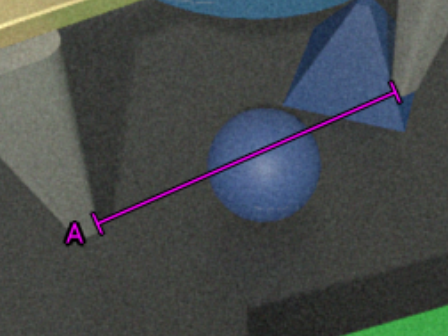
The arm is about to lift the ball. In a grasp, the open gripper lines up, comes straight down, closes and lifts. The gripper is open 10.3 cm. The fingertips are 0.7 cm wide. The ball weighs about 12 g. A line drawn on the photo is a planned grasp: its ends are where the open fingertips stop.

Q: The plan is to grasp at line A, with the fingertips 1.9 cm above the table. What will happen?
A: It's held firmly, and lifts cleanly.
